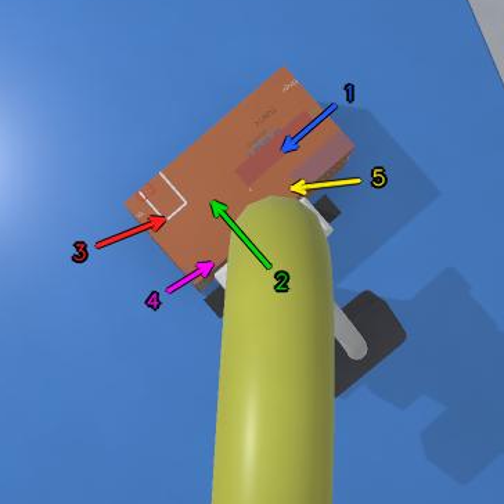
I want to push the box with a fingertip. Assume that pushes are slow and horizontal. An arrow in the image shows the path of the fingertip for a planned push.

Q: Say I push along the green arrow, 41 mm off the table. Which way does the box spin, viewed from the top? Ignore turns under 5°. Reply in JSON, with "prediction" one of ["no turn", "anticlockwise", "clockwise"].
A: {"prediction": "clockwise"}
